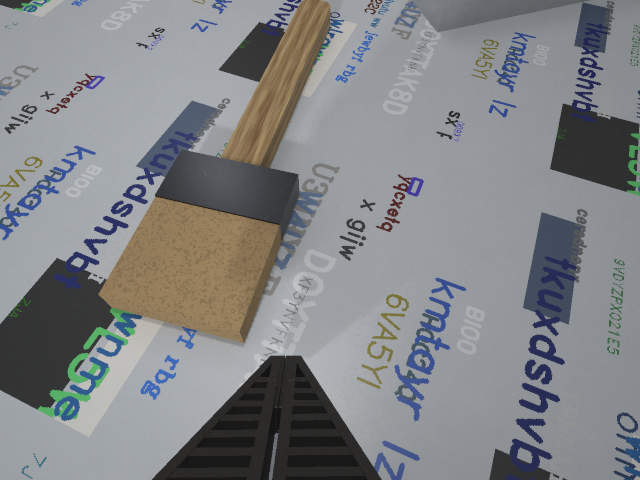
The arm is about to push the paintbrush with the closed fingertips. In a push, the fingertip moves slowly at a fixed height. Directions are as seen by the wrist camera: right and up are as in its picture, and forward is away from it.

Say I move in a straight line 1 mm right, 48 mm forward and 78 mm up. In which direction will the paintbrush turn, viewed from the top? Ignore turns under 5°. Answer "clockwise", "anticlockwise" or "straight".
straight
